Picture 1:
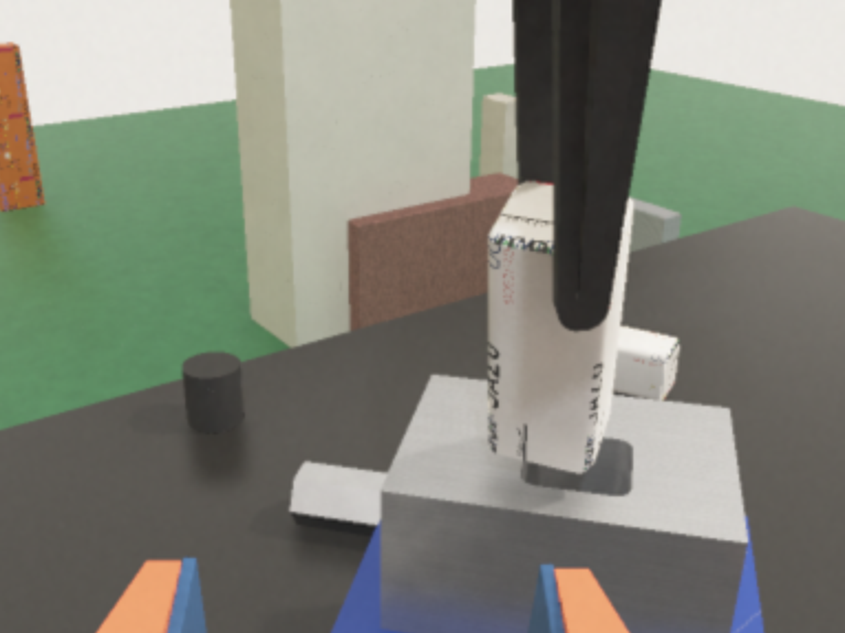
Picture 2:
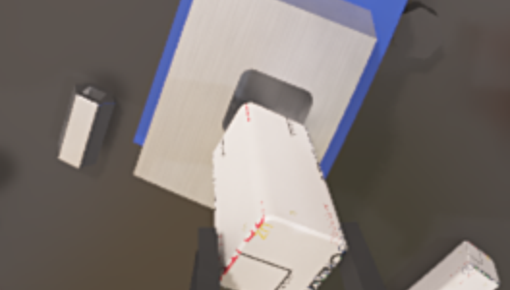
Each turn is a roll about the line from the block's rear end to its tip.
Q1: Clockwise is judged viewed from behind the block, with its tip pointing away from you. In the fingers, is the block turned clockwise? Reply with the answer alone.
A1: Yes
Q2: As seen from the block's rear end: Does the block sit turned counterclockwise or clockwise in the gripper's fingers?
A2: Clockwise
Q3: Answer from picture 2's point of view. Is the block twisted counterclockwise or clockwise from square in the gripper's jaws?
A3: Clockwise
